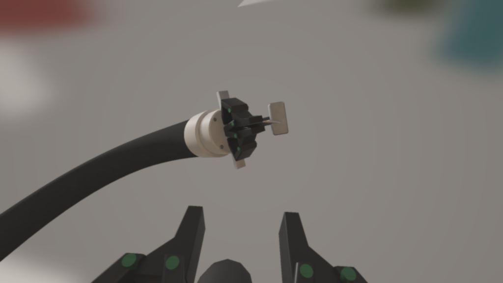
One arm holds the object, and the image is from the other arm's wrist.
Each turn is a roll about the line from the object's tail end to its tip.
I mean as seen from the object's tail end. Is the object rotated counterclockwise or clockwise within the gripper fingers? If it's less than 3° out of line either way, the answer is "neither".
Counterclockwise
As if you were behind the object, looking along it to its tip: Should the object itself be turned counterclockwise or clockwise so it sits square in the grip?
Clockwise
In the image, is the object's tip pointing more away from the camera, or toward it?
Toward
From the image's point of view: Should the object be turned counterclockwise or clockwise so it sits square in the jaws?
Counterclockwise
